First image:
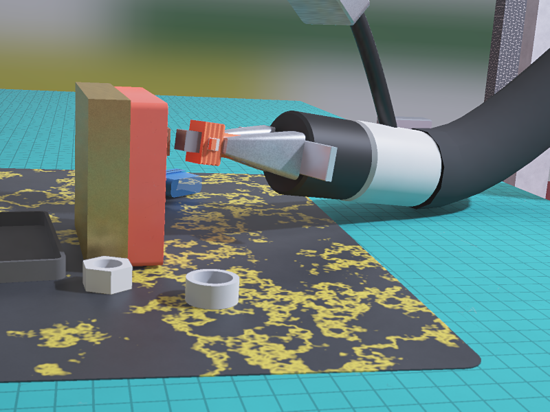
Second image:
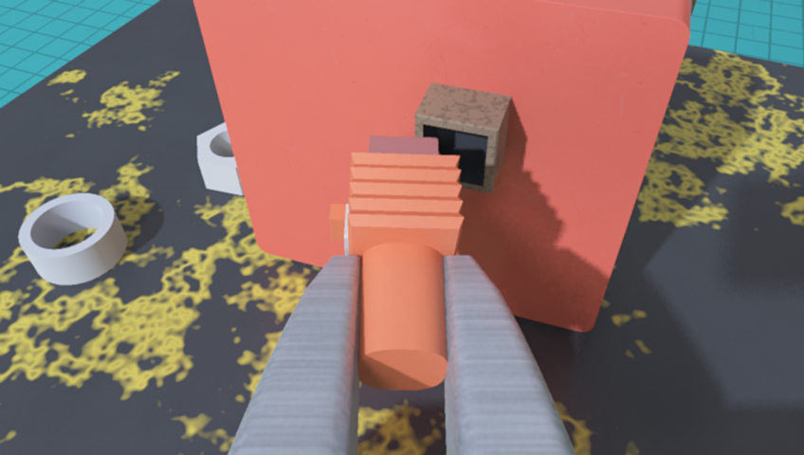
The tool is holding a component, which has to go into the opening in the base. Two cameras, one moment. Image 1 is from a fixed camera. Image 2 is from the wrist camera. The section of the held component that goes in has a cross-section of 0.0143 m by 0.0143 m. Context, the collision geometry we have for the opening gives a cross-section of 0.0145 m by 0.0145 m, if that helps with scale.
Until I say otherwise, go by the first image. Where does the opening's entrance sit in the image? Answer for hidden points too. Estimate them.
[168, 140]
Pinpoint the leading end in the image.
[180, 139]
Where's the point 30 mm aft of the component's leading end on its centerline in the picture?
[217, 144]
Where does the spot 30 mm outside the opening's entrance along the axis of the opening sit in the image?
[210, 141]
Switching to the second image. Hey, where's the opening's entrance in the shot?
[453, 156]
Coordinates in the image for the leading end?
[401, 158]
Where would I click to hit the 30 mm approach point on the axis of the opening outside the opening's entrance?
[413, 251]
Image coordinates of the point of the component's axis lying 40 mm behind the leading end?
[401, 322]
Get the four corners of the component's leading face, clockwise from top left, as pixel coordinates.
[371, 135], [435, 137], [430, 179], [370, 177]
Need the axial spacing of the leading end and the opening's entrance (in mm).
6.5 mm
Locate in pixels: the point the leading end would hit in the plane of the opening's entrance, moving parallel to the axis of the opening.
[411, 140]
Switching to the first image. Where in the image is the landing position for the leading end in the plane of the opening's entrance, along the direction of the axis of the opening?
[170, 139]
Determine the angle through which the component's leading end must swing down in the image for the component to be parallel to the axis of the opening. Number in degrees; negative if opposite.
5
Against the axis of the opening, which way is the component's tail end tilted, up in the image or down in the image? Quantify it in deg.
Down, 5°
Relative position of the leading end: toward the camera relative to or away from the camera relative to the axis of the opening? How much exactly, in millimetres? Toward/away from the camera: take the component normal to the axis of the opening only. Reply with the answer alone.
Toward, 10.2 mm
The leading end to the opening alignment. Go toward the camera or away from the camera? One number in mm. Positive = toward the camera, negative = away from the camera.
-10.2
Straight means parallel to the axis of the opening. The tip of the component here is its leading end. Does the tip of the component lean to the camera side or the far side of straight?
It leans to the camera side, by 19°.
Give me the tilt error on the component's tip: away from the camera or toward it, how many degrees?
Toward the camera, 19°
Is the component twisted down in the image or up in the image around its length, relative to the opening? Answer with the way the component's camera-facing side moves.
Up
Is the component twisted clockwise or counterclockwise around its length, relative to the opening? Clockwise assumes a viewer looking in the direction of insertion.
Clockwise
